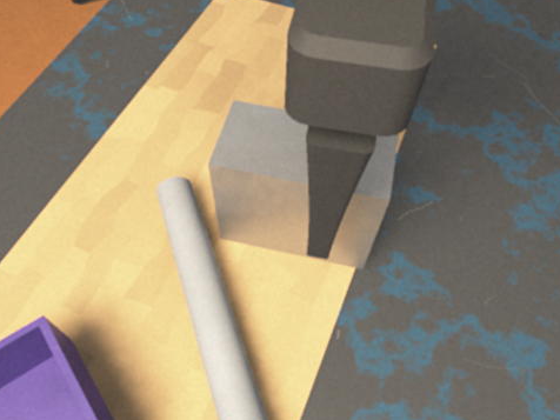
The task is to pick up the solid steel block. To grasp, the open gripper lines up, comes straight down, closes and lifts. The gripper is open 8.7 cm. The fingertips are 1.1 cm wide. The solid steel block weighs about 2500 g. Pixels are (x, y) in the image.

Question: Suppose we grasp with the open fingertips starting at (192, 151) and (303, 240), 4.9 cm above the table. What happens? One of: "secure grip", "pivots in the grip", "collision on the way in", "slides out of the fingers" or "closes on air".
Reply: slides out of the fingers
